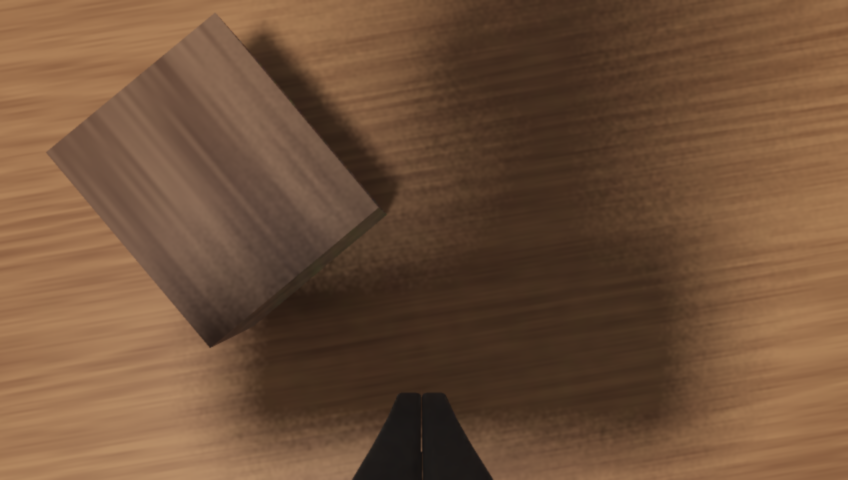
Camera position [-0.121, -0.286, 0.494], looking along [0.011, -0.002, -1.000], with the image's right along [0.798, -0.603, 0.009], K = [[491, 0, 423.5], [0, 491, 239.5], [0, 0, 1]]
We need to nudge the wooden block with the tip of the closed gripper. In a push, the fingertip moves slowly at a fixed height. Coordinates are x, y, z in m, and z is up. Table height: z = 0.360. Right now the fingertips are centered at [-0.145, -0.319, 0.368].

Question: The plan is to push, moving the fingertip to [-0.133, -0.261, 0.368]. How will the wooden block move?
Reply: It slides, and turns counterclockwise by about 15° (seen from above).

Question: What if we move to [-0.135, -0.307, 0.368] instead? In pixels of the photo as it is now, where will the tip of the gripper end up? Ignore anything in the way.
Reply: [426, 340]

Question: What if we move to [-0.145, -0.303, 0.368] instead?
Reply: [384, 353]

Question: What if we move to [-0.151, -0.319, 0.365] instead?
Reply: [404, 411]
